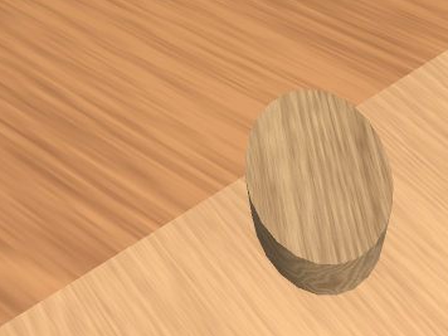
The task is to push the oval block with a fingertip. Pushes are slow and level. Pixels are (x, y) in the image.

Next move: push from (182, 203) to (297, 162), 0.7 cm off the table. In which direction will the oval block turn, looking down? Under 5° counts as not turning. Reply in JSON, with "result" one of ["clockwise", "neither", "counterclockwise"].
{"result": "clockwise"}
